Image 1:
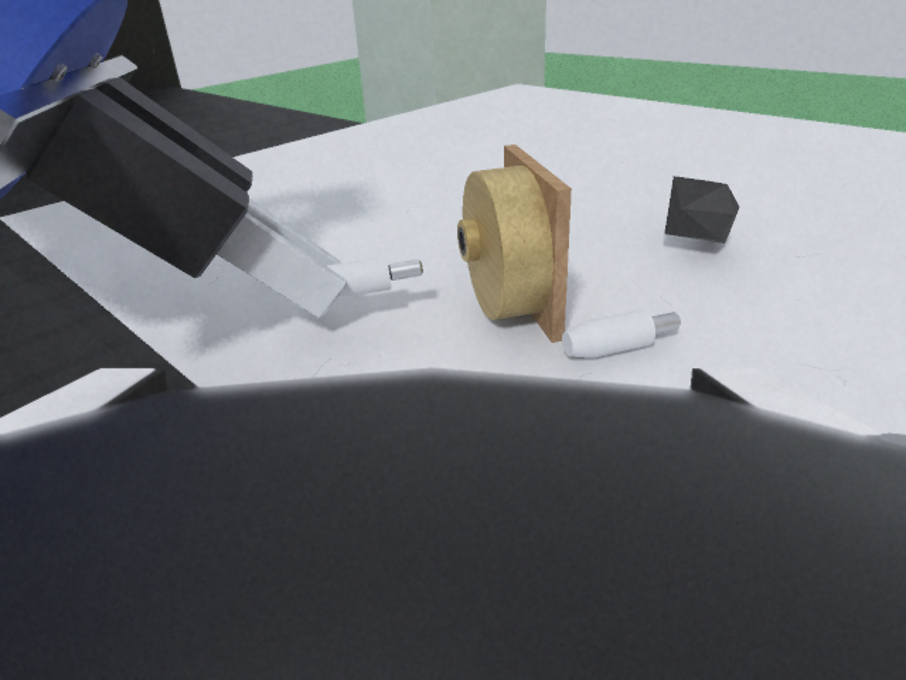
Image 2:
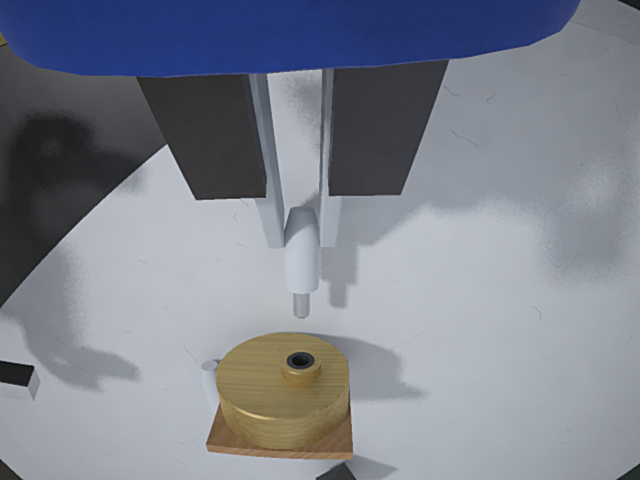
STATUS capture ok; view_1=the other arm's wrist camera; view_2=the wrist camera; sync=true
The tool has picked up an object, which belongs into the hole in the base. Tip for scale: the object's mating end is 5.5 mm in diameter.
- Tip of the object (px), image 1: [421, 267]
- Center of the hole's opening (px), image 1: [461, 241]
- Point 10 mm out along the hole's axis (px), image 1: [431, 245]
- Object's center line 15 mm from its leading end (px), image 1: [376, 274]
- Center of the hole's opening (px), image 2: [300, 360]
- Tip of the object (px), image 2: [301, 315]
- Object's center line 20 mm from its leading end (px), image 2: [301, 260]
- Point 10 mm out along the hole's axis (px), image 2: [299, 336]
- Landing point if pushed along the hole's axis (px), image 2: [302, 347]
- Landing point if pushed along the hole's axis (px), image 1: [462, 261]

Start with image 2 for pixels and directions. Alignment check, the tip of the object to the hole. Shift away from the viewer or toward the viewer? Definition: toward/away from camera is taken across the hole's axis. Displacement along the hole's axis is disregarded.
Toward

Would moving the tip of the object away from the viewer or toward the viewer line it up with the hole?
Toward

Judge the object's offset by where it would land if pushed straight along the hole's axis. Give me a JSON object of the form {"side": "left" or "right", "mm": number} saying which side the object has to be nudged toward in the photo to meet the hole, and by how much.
{"side": "left", "mm": 1.0}

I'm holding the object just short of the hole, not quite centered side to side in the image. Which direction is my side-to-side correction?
Leftward.

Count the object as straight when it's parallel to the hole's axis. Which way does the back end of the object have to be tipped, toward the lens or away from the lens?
Toward the lens

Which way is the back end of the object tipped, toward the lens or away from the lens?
Away from the lens

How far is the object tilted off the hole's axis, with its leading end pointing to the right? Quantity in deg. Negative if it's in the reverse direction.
-2

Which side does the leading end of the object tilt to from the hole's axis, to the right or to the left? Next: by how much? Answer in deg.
Left, 2°
